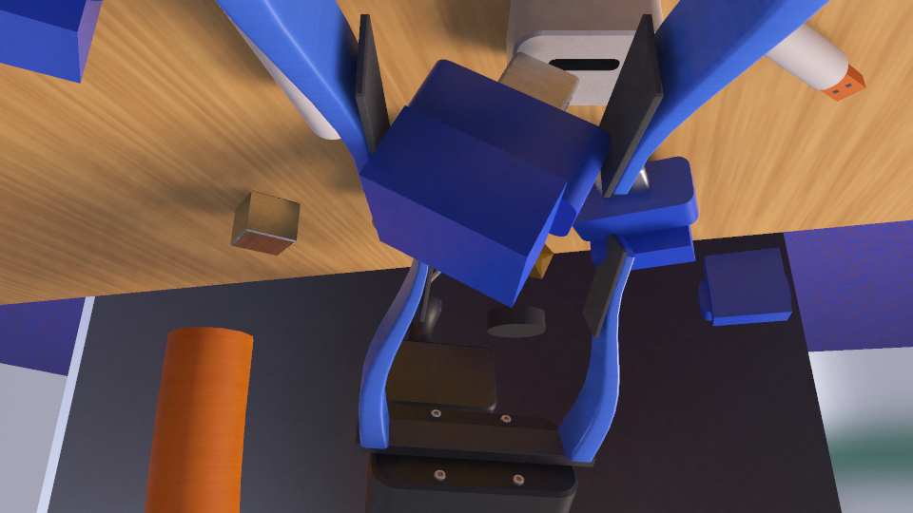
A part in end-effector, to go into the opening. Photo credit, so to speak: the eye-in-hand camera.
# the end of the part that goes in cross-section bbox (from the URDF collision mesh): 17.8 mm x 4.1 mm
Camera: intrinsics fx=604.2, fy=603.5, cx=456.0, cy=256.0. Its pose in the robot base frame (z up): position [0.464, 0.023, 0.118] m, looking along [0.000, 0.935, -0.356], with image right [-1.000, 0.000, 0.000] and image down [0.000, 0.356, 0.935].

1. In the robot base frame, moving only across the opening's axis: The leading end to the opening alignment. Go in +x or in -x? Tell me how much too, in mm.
-x, 10.0 mm
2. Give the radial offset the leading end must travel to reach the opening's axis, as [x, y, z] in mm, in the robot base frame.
[-10.0, 4.1, 0.0]
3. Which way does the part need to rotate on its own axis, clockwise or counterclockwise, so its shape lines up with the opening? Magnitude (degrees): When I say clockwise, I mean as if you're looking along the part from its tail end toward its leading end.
0 degrees
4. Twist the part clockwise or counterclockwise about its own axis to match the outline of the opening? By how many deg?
0 degrees
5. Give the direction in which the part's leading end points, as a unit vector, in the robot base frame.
[-0.47, -0.01, -0.88]
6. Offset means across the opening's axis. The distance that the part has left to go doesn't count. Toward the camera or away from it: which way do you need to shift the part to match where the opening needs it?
Away
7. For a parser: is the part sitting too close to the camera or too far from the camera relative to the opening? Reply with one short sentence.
It is too close to the camera.
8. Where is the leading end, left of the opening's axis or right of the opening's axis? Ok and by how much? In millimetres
left, 8.9 mm
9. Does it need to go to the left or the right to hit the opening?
right
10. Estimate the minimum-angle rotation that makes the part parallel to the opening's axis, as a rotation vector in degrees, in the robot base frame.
[0, -28, 0]
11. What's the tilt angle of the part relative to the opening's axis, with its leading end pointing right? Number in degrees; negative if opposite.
28
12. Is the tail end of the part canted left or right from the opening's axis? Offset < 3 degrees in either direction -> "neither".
left
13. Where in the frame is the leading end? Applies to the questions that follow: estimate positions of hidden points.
[547, 69]
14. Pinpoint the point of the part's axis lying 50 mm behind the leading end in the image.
[449, 235]
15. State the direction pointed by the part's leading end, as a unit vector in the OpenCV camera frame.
[0.47, -0.83, 0.31]
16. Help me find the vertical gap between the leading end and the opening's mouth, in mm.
4.5 mm
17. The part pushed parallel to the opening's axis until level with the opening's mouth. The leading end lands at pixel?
[546, 54]
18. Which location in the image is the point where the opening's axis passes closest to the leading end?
[584, 79]
